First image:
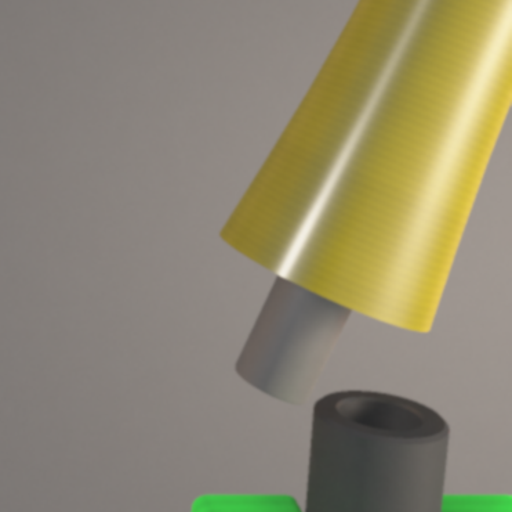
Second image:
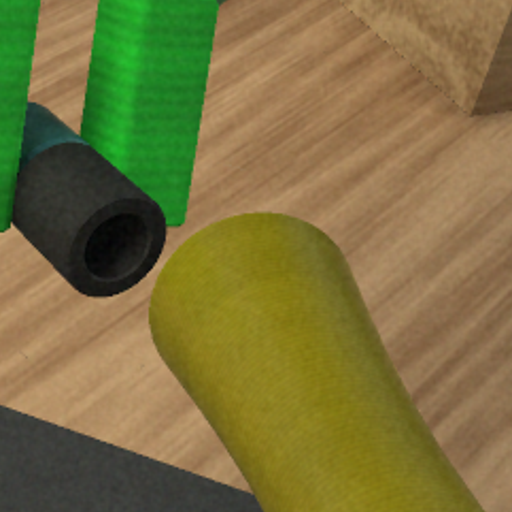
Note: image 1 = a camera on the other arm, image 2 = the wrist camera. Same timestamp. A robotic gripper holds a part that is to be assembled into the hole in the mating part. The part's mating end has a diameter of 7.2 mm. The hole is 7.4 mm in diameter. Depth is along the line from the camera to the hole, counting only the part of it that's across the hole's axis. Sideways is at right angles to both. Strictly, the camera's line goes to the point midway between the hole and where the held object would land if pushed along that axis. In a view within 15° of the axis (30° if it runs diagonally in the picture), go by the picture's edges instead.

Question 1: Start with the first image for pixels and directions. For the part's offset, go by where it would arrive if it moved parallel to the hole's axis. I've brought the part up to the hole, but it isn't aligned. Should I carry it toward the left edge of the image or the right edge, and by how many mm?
The right edge, 10.1 mm
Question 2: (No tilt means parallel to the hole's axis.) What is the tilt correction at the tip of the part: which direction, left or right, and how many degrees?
Right, 19.7°
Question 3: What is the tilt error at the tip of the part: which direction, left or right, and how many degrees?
Left, 19.7°
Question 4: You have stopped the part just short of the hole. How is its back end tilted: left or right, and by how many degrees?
Right, 19.7°
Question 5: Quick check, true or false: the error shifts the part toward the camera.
True
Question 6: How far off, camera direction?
4.6 mm too close to the camera.
